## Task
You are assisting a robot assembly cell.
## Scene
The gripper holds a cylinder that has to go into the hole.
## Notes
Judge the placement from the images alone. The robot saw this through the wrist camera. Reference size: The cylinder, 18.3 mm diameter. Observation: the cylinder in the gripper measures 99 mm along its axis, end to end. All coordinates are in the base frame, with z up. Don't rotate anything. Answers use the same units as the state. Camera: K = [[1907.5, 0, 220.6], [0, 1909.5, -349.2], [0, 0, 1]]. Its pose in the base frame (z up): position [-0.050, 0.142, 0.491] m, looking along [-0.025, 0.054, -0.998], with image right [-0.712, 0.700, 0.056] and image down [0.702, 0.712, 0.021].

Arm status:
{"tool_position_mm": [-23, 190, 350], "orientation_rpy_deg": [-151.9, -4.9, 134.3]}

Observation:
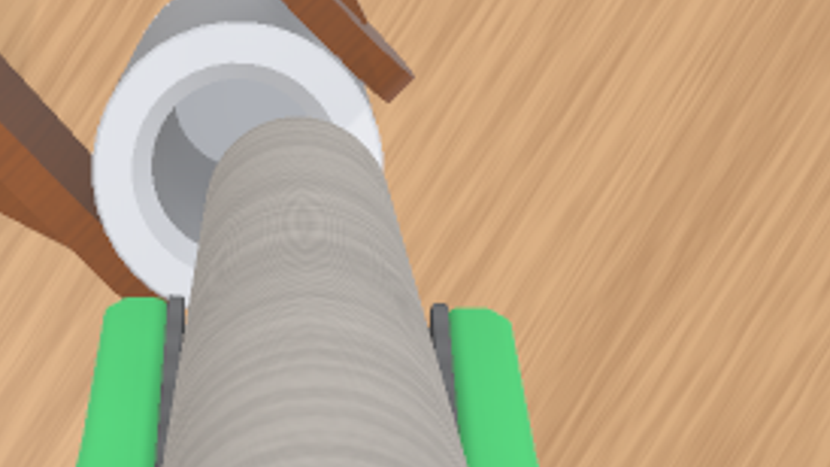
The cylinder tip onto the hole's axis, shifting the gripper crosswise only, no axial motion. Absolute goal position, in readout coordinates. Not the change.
[-19, 185, 349]
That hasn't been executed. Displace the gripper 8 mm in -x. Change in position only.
[-8, 0, 0]
